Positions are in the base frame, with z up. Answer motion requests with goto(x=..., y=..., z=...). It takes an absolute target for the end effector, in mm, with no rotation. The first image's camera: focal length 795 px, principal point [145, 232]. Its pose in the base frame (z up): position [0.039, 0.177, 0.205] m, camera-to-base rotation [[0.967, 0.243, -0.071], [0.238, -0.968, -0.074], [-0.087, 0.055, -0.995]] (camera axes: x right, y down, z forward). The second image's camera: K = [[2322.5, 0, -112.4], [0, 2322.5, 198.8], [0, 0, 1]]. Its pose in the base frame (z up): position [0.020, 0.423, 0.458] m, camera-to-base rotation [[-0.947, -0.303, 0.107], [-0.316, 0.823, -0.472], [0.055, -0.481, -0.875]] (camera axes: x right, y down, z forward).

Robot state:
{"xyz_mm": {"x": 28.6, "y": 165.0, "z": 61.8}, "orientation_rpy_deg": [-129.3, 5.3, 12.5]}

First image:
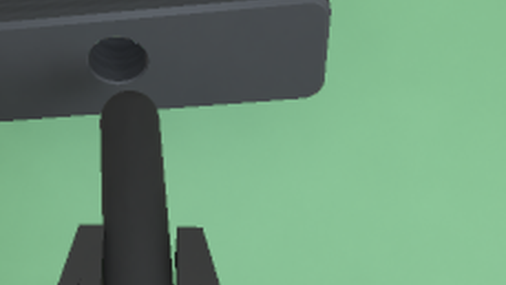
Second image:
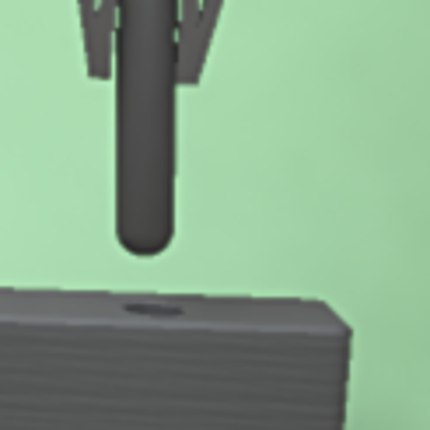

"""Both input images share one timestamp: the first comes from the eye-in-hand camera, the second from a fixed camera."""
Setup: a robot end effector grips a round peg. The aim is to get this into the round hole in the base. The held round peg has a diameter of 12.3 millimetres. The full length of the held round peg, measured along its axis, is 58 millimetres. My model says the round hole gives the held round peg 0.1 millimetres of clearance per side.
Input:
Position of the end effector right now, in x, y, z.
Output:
{"x": 28.6, "y": 165.0, "z": 61.8}
